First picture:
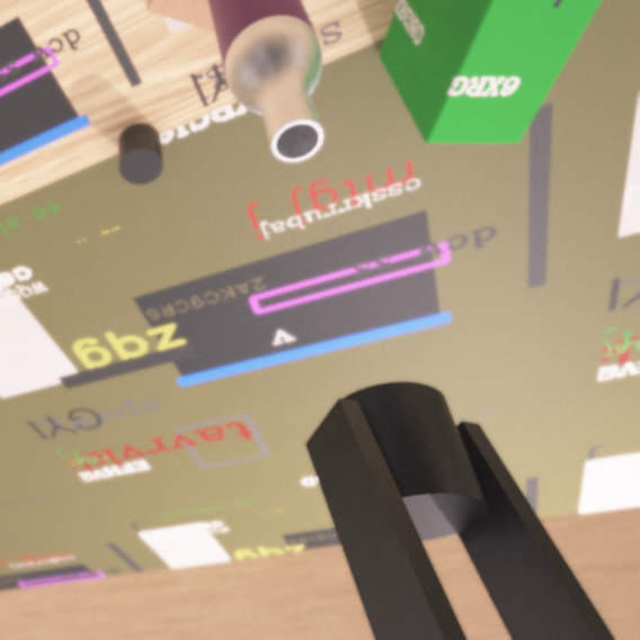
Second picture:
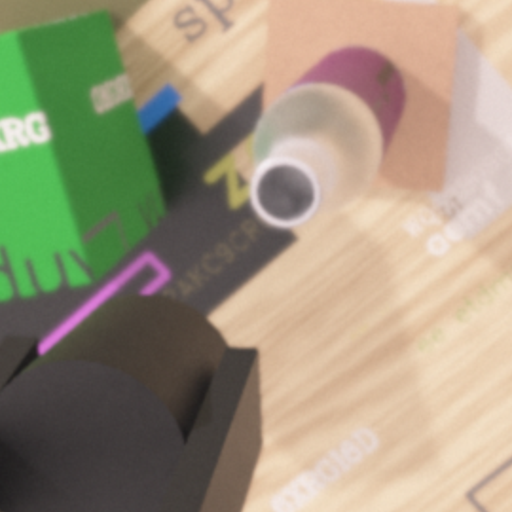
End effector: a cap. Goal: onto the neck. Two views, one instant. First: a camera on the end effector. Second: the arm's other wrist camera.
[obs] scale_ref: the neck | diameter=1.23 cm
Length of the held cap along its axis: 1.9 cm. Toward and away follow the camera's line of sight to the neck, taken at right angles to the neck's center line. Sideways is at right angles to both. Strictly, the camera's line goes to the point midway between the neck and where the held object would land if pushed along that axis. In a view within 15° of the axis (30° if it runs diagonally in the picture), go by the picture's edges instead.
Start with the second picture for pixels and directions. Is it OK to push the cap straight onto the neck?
Yes. It's lined up and straight, so guide it straight on.
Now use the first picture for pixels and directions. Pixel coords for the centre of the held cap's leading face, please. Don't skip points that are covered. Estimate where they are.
[384, 410]
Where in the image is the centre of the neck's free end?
[297, 141]
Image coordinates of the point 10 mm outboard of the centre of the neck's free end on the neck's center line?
[305, 166]
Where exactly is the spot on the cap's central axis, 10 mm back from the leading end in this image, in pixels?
[401, 465]
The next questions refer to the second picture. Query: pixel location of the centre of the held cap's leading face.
[151, 378]
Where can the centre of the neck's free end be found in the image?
[285, 193]
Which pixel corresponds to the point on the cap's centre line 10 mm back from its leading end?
[117, 419]
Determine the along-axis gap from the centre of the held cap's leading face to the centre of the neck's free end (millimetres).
77
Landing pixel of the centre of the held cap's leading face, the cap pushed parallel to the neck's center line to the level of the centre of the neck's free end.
[285, 193]
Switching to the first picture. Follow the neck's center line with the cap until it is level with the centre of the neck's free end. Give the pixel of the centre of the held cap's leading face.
[297, 141]
